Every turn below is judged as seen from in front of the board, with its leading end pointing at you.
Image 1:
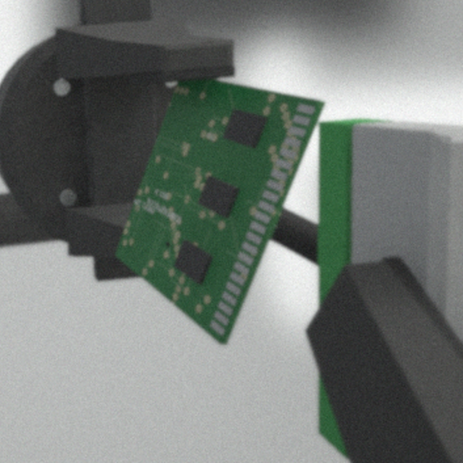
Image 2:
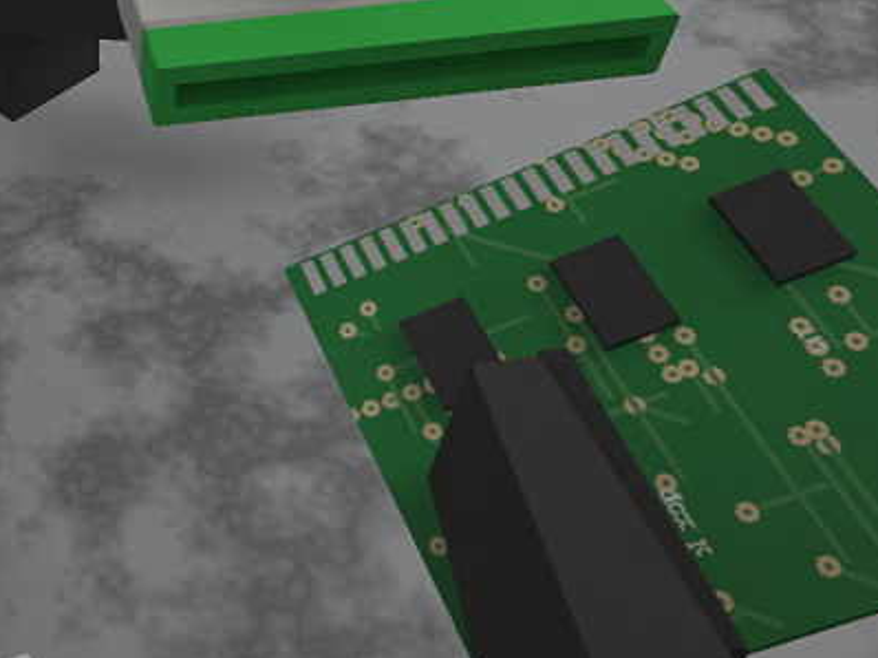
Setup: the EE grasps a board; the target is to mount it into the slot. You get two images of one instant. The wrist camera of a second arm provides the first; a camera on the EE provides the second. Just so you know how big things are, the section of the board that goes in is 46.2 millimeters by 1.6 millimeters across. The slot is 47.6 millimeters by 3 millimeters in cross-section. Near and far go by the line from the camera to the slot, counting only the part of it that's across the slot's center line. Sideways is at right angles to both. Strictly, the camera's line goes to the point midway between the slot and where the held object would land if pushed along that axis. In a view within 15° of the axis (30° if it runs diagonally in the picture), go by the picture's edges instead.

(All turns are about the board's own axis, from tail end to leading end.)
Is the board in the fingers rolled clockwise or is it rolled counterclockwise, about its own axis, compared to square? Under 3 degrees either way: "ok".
Clockwise

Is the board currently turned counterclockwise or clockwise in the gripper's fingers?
Clockwise
